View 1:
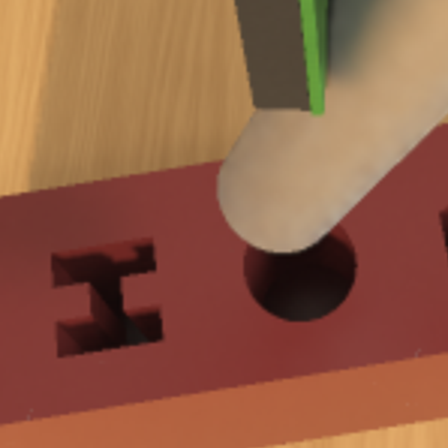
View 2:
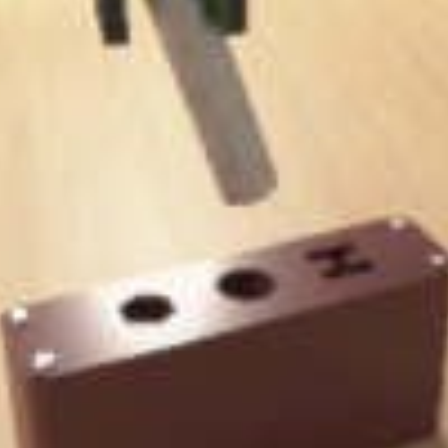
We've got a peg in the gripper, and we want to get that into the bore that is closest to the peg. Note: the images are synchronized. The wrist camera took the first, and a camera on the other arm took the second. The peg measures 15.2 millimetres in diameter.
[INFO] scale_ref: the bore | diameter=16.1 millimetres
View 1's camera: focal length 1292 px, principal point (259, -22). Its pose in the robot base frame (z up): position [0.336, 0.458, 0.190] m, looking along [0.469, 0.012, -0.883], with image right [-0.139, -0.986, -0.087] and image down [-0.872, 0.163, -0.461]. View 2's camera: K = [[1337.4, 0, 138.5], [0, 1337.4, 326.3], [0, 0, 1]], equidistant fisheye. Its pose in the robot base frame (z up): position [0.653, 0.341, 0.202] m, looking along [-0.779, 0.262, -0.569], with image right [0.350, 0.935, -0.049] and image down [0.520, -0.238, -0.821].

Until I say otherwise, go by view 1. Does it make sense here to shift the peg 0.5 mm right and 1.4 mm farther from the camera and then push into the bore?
Not yet. That move goes the wrong way. Tilt the peg's tail end 16.5° left and 5.4° farther from the camera, pivoting on its tip. Shift the peg 0.5 mm right and 1.4 mm closer to the camera. Then push it straight in.
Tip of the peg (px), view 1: (279, 190)
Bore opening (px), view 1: (299, 264)
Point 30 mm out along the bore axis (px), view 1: (285, 198)
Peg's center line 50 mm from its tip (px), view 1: (408, 29)
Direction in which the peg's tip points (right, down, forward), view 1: [-0.21, 0.43, 0.88]
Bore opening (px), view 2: (246, 284)
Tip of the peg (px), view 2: (249, 188)
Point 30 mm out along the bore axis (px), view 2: (245, 183)
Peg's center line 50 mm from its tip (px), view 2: (184, 14)
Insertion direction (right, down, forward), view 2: [0.05, 0.82, 0.57]
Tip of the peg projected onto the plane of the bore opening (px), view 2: (250, 286)
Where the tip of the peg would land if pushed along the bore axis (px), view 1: (294, 255)
